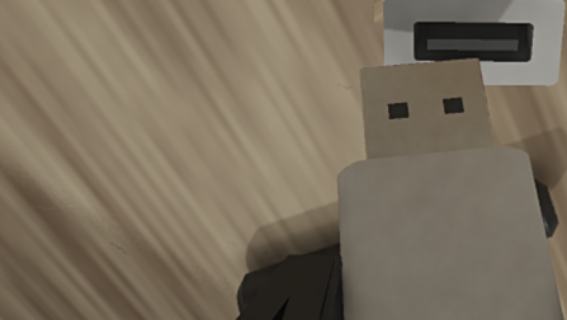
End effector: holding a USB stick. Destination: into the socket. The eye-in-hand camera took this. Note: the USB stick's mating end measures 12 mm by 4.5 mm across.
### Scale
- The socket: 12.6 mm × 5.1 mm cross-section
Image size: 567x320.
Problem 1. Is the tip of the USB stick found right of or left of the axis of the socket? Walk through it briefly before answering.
Tip at [419, 74], socket at [473, 42]
Gap along the axis ≈ 4.2 mm
Pushed straight in, it lands at [420, 50]
Its miss has a component of 52.3 px left
Scale that way ≈ 9.5 px/mm
Offset = 52.3 / 9.5 = 5.5 mm
Answer: Left

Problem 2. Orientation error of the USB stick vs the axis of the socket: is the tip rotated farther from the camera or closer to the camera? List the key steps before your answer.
If it were straight, the USB stick would be seen about 37° from end-on
It's seen about 53° from end-on
Its tail end leans 53 - 37 = 16° farther from the camera, so its tip points closer to the camera
Answer: Closer

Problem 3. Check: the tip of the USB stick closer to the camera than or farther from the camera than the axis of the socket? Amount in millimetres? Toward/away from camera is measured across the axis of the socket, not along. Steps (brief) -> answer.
Tip at [419, 74], socket at [473, 42]
Gap along the axis ≈ 4.2 mm
Pushed straight in, it lands at [420, 50]
Its miss has a component of 9.1 px farther from the camera
Scale that way ≈ 7.79 px/mm
Offset = 9.1 / 7.79 = 1.2 mm
Answer: 1.2 mm farther

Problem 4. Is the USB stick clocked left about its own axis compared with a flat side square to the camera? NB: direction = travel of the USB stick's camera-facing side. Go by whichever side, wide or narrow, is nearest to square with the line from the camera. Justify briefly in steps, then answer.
Across its tip, its midline runs from [360, 80] to [477, 69]
Square to the camera, that would run from [360, 83] to [477, 66]
So it's rolled about 5° right
Answer: No

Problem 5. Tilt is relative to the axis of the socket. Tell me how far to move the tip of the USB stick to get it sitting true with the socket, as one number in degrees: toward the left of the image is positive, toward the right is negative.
-8°

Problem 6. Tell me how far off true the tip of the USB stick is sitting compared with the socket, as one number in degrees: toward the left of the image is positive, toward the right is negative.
8°

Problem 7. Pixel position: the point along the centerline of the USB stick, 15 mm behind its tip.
[437, 207]

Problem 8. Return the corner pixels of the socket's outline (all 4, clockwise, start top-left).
[413, 21], [534, 22], [531, 62], [413, 61]

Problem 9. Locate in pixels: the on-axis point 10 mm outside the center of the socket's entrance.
[475, 102]

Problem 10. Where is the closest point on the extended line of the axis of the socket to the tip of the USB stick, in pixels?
[473, 66]
